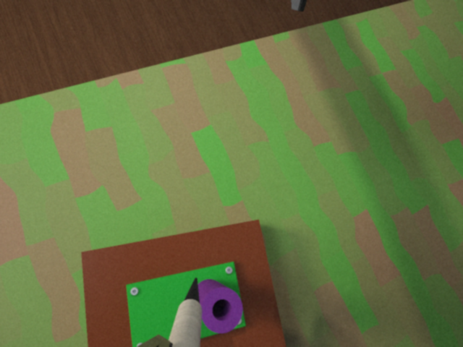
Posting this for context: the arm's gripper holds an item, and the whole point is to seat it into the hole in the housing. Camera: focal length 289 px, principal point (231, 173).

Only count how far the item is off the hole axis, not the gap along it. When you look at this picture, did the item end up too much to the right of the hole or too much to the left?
left
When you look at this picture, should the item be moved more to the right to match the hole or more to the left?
right
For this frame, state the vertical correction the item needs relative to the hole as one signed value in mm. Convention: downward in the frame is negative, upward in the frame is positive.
-18 mm
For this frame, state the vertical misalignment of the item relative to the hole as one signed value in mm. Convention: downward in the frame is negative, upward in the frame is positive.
+18 mm
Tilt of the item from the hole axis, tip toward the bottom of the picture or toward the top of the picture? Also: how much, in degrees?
8.7° up
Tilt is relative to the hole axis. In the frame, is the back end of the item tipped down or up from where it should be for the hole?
down
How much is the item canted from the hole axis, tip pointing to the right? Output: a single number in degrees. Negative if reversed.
7.1
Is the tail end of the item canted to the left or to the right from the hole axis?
left
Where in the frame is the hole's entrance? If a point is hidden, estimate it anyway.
(222, 309)
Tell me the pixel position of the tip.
(196, 278)
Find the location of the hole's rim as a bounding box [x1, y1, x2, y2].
[212, 299, 231, 320]
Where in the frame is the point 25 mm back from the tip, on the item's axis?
(193, 293)
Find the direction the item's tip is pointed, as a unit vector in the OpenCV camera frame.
[-0.08, 0.12, 0.99]
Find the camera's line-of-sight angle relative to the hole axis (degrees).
13.9
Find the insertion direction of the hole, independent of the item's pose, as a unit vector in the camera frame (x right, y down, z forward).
[-0.20, 0.26, 0.94]
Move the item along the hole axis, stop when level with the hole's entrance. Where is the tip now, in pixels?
(193, 276)
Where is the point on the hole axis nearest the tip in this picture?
(228, 316)
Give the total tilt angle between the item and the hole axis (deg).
11.3
